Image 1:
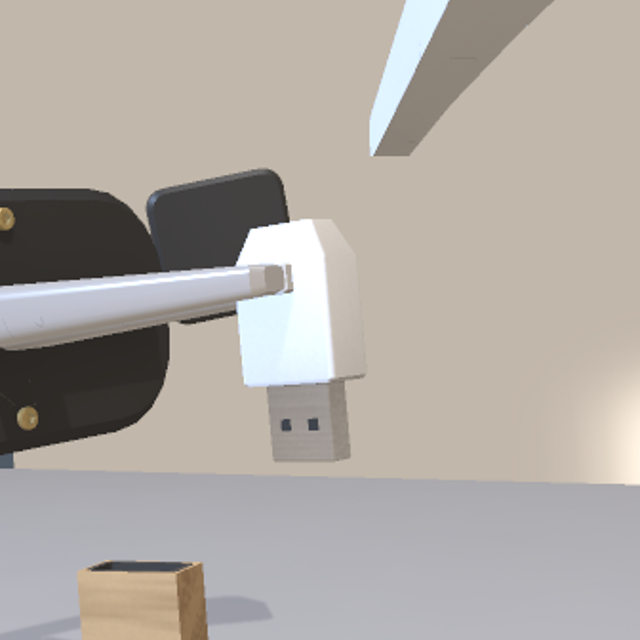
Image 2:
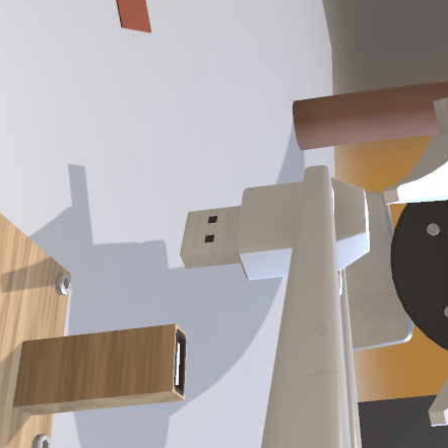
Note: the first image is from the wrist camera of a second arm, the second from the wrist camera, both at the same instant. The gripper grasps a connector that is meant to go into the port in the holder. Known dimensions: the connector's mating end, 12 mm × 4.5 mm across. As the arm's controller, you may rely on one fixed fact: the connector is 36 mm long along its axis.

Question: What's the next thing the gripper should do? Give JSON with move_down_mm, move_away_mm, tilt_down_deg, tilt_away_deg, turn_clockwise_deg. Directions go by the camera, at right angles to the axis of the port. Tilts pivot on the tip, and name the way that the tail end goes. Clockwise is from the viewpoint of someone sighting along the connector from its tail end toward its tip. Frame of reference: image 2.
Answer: {"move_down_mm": 25.7, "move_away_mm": 20.8, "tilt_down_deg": -1, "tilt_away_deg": 0, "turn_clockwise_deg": -16}
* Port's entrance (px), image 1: (139, 566)
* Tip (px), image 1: (311, 459)
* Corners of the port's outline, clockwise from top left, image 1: (91, 569), (110, 562), (188, 564), (171, 571)
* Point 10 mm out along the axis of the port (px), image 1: (134, 495)
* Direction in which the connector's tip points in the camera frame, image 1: [0.09, 1.00, 0.02]
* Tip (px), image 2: (186, 239)
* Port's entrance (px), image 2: (180, 362)
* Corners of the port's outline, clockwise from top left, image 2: (177, 332), (184, 339), (182, 392), (174, 386)
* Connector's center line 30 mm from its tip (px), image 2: (334, 223)
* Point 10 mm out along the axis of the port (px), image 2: (222, 357)
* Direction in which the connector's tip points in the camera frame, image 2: [-0.98, 0.11, 0.13]
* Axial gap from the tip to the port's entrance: 0.0111 m
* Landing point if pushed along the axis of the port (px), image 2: (134, 246)
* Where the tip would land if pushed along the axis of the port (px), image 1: (316, 531)
